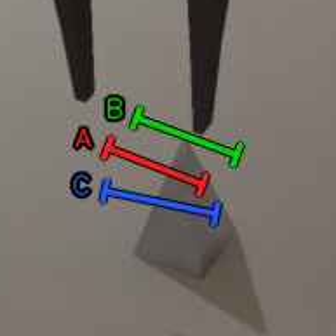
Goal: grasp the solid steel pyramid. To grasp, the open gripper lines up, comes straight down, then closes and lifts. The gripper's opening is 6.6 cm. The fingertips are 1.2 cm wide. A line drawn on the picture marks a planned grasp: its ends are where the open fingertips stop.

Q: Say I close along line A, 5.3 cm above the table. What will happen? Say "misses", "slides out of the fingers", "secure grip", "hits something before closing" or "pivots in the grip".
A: secure grip
